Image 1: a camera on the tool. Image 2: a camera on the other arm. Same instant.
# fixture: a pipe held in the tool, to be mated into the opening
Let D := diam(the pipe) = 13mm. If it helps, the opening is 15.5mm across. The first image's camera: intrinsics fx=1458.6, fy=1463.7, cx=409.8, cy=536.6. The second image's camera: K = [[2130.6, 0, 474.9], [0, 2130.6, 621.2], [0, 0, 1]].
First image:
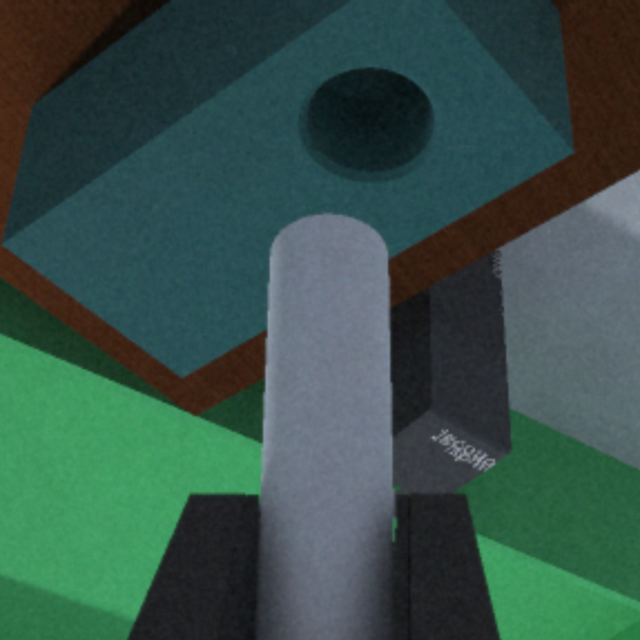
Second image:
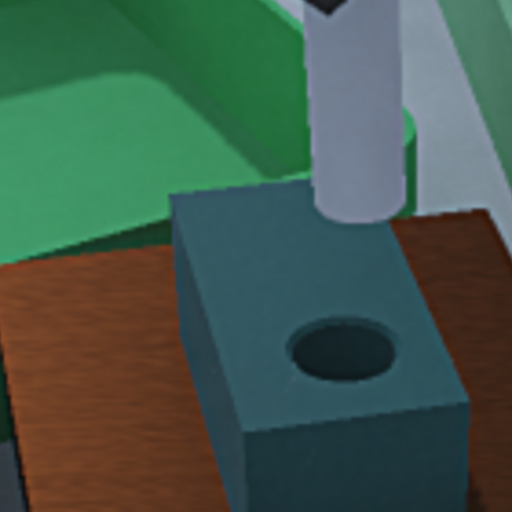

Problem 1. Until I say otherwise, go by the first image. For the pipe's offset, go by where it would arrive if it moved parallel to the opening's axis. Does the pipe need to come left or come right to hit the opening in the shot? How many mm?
Right, 4.3 mm
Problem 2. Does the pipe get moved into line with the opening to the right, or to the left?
right
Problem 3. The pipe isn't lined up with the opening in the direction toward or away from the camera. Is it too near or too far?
Too near
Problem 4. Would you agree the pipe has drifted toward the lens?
Yes
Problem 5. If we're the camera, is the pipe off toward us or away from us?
toward us
